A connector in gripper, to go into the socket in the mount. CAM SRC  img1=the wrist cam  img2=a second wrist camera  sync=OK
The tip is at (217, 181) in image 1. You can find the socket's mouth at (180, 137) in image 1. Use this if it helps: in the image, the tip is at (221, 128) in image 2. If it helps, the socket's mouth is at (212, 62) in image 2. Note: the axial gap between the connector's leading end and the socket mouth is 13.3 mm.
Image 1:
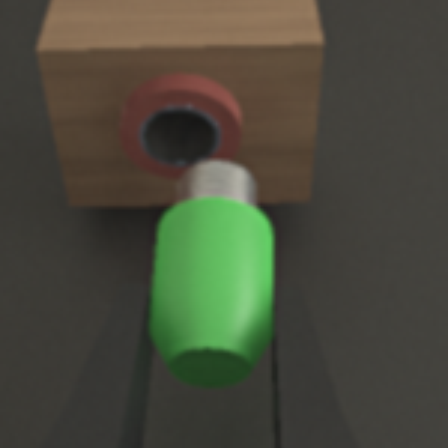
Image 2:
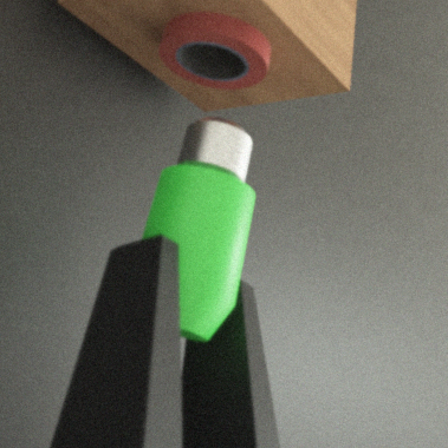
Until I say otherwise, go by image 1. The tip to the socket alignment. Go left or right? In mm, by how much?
left, 8 mm
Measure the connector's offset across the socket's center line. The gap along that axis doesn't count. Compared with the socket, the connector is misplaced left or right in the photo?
Right
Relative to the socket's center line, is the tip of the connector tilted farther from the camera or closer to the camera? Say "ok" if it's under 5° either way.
ok
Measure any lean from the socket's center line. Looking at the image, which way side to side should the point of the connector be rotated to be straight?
Left
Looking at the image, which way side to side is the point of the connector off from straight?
Right
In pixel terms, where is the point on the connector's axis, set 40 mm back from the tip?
(210, 355)
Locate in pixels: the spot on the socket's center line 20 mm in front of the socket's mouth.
(178, 207)
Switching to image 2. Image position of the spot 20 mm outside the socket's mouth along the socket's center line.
(193, 141)
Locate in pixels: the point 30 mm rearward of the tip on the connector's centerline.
(188, 262)
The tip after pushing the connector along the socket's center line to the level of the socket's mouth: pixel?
(231, 78)
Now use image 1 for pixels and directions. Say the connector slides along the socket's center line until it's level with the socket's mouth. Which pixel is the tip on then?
(216, 135)
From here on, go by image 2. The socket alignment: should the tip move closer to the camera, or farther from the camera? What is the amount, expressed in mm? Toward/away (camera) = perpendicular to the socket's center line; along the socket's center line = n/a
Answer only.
closer, 6 mm
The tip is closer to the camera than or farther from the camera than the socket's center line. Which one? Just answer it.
farther
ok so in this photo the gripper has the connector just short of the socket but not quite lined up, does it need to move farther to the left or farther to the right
farther to the left
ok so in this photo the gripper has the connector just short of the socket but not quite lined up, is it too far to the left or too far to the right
too far to the right
